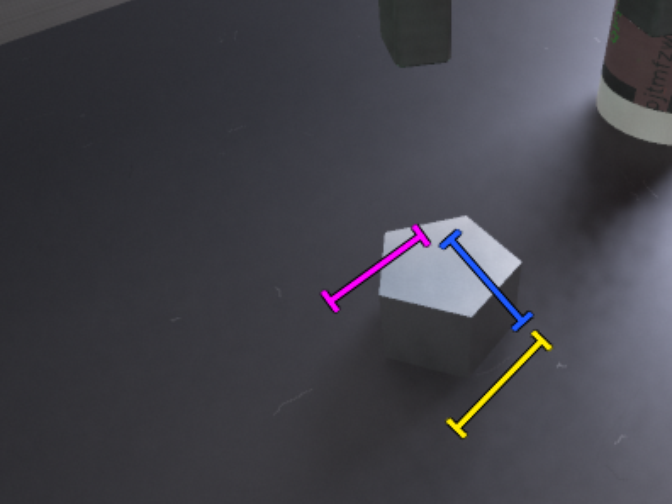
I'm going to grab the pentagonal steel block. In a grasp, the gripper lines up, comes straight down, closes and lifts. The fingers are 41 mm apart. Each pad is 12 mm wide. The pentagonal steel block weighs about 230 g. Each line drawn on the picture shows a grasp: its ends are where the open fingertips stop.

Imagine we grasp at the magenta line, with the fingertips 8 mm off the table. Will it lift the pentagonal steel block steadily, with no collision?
No
